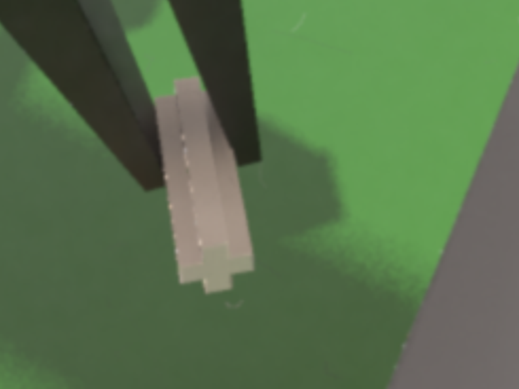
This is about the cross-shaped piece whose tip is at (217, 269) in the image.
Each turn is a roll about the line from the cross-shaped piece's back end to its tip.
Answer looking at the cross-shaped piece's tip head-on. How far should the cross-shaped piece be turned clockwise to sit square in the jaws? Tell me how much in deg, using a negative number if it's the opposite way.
-11
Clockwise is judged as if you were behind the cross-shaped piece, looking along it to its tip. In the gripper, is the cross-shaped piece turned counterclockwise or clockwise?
Counterclockwise
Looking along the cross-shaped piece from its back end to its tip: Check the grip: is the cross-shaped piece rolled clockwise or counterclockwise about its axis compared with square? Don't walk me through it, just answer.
Counterclockwise
